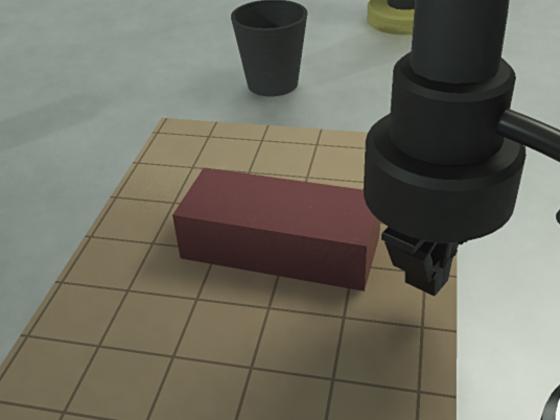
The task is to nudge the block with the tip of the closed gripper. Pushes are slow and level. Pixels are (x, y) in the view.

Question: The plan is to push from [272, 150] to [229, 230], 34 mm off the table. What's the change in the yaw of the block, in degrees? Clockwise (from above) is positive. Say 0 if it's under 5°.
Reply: -48
